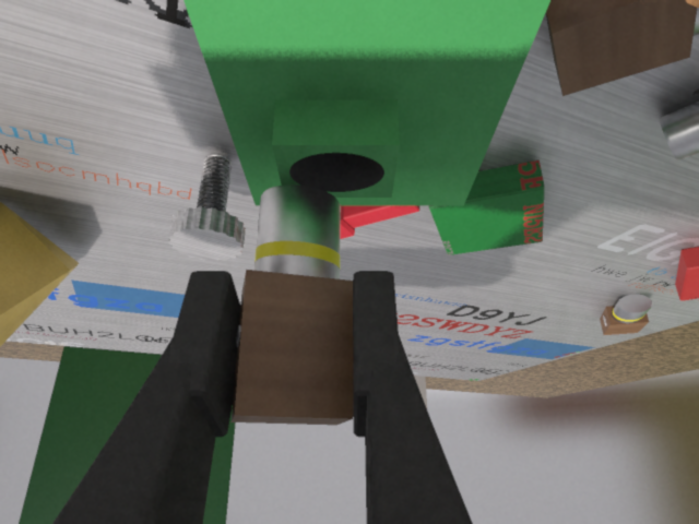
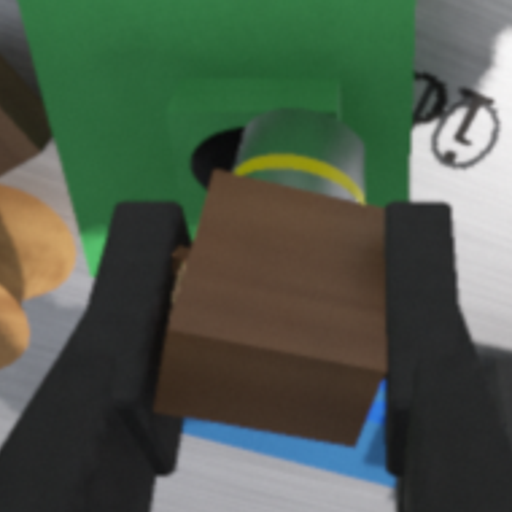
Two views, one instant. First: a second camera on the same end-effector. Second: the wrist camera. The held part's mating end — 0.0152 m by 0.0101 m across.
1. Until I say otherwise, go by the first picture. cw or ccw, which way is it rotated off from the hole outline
cw
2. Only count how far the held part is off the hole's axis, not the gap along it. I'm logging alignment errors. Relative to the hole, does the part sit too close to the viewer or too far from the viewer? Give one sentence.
It sits too far from the viewer.
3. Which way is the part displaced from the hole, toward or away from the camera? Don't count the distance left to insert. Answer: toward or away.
away
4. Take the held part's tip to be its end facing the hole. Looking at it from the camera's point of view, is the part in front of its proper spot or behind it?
behind
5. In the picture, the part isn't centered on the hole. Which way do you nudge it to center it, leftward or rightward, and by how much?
Rightward, 6 mm
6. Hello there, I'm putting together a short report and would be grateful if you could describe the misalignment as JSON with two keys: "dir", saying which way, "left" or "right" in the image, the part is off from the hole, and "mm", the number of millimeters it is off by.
{"dir": "left", "mm": 6}
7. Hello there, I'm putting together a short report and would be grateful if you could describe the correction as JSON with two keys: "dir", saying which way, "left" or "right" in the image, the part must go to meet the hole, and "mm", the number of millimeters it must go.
{"dir": "right", "mm": 6}
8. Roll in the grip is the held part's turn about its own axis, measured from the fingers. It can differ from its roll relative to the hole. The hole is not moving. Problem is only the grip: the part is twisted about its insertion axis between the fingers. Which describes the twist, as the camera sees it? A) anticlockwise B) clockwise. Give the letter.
B
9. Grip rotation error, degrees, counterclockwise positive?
-16°
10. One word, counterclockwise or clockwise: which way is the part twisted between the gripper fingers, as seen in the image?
clockwise
